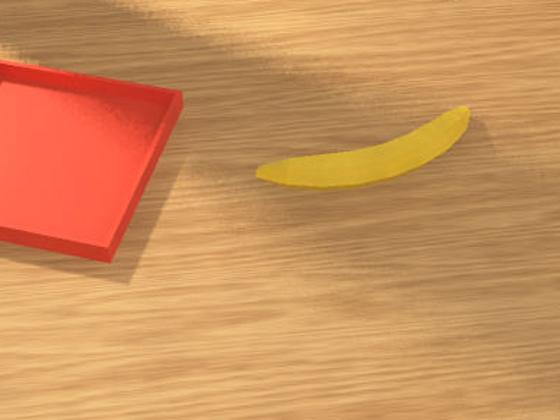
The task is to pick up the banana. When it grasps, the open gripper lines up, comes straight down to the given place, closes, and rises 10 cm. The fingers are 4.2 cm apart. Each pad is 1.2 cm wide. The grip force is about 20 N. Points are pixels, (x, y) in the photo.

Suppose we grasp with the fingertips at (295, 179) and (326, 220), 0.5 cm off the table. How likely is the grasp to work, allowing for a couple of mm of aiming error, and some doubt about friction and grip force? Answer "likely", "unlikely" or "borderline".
unlikely
